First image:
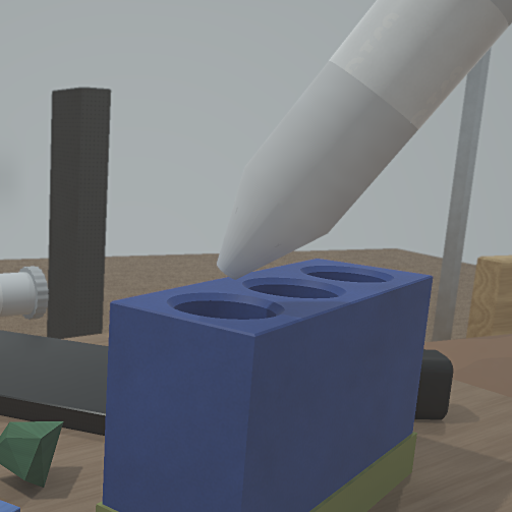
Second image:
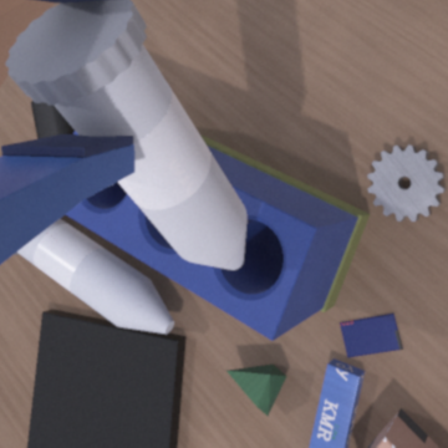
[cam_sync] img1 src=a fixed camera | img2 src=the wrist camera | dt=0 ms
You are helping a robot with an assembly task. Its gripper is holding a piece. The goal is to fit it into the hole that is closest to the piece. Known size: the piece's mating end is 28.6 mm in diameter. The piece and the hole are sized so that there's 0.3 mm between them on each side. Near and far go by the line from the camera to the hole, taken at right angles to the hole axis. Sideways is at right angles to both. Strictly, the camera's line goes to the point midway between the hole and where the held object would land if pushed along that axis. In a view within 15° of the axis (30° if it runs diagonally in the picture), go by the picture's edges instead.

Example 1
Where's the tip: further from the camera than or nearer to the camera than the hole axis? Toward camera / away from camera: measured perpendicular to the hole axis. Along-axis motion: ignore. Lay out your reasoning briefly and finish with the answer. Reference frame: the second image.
The second image: tip at [234, 261], hole at [248, 257]
The first image: tip at [226, 271], hole at [225, 305]
Let g be the gap along the axis, d the offset away from the second image's camera, and s the offset downward in the second image
s ≈ 0.1 mm
In the second image it looks 5.3 mm out along the axis: 0.44 g + 0.9 d = 5.3
In the first image it looks 9.5 mm out along the axis: 0.98 g + 0.21 d - 0.03 s = 9.5
Solving: g = 9.4 mm, d = 1.3 mm
Answer: Further
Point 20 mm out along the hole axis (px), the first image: [230, 234]
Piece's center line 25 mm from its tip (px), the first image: [284, 201]
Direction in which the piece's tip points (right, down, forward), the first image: [-0.58, 0.74, 0.34]
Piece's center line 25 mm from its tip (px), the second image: [210, 227]
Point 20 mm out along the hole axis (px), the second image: [225, 264]
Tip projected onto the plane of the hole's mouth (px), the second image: [245, 258]
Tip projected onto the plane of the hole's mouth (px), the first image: [224, 304]
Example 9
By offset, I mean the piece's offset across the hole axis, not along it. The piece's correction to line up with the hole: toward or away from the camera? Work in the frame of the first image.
Toward
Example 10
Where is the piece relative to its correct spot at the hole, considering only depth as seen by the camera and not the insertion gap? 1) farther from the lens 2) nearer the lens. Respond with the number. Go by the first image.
1
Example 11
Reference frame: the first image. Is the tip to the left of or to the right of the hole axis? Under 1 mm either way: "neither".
neither
